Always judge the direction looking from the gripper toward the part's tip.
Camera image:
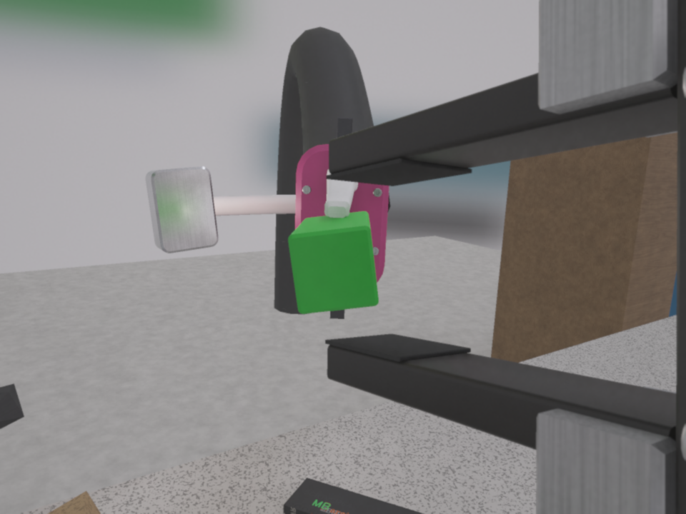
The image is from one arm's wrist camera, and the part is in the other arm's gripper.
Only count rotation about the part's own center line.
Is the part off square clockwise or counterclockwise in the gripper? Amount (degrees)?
9° clockwise
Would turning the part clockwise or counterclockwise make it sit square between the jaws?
Counterclockwise
